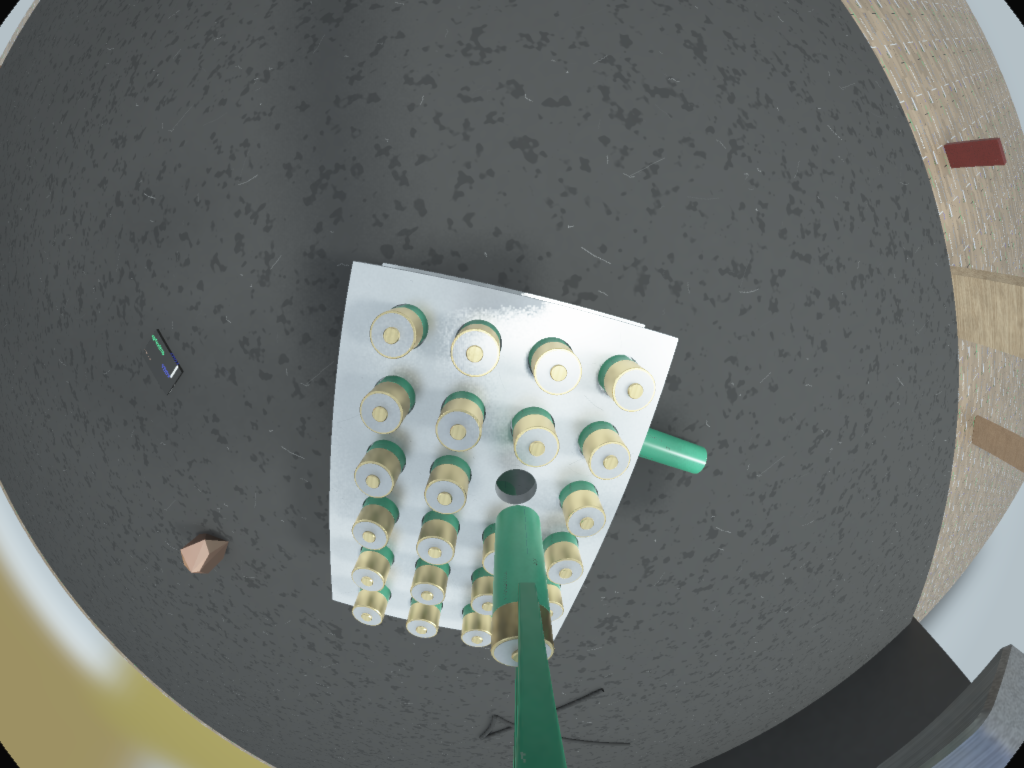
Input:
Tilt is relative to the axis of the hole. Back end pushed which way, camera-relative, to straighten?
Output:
Toward the camera.

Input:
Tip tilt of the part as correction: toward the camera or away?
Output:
As correction, the tip should be tilted 2.2° away from the camera.

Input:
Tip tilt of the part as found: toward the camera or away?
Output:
As found, the tip is tilted 2.2° toward the camera.
